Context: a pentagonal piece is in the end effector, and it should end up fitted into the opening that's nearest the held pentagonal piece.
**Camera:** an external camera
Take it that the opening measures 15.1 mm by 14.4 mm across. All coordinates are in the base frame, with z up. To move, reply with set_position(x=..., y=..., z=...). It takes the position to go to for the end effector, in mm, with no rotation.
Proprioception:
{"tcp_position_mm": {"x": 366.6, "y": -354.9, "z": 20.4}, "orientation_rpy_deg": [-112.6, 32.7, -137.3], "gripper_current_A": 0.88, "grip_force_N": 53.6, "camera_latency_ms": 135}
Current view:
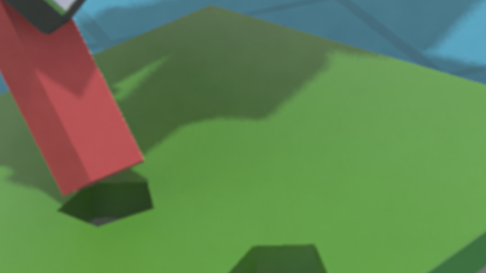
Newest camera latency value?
135 ms
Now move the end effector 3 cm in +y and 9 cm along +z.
set_position(x=366.6, y=-324.9, z=110.4)
